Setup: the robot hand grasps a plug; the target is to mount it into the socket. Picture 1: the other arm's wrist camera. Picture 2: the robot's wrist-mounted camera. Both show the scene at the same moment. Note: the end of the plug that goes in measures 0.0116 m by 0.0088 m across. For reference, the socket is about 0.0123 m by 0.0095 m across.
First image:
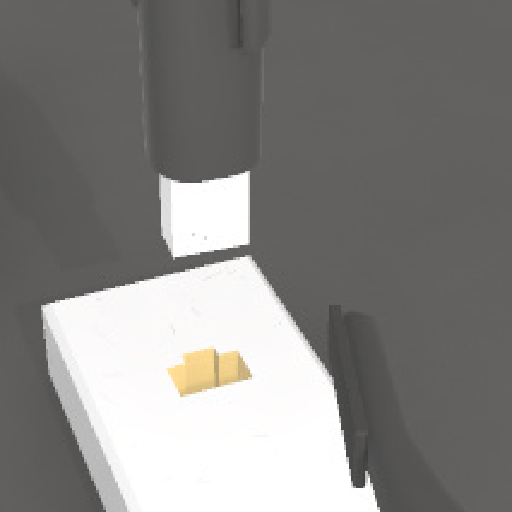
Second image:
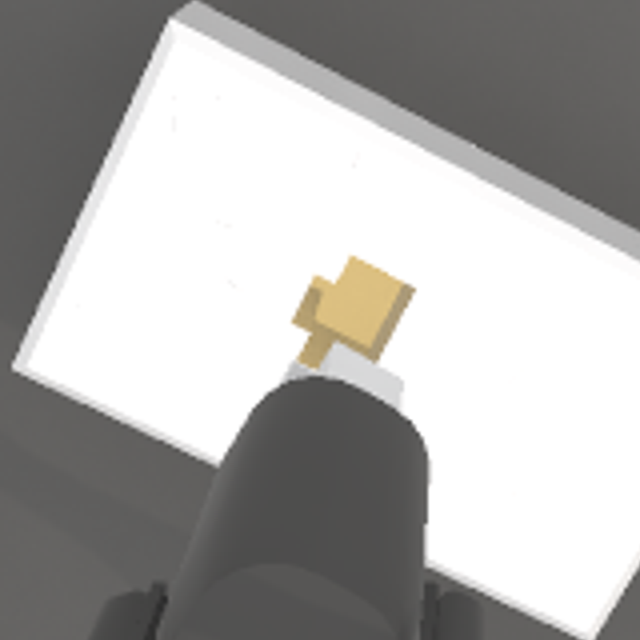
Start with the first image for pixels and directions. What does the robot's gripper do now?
Twist the plug 3.8° counterclockwise, as seen from its back end. Then guide it straight in.
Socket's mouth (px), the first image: [209, 373]
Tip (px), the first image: [204, 239]
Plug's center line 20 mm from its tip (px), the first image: [202, 125]
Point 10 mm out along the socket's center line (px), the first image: [208, 324]
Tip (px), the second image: [335, 415]
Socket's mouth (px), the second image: [356, 324]
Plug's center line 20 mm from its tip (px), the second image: [316, 505]
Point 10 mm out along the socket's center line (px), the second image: [349, 356]
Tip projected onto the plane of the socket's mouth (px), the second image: [355, 324]
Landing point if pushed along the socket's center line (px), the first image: [209, 372]
